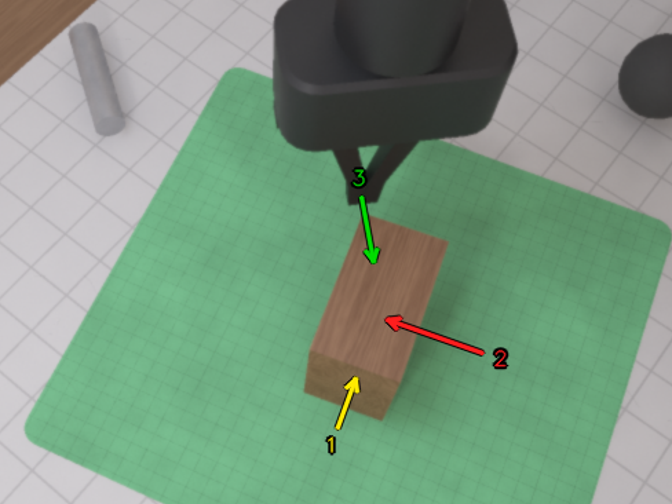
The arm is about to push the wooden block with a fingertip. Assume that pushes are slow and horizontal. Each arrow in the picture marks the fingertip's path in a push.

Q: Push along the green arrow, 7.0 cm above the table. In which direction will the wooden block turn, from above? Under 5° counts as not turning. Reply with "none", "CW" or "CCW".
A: none
